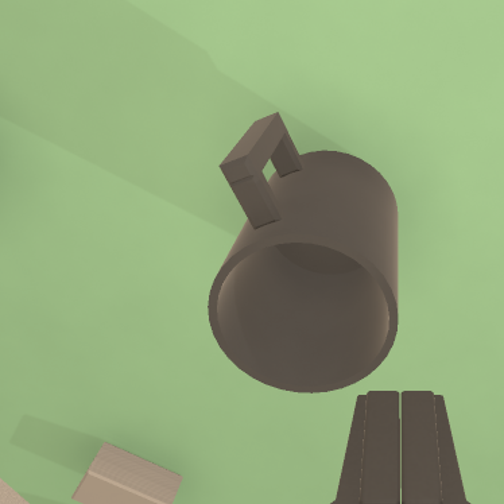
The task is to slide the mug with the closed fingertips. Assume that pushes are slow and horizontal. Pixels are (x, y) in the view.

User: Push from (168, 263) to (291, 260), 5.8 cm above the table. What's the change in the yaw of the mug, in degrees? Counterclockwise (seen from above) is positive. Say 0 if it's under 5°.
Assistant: 0
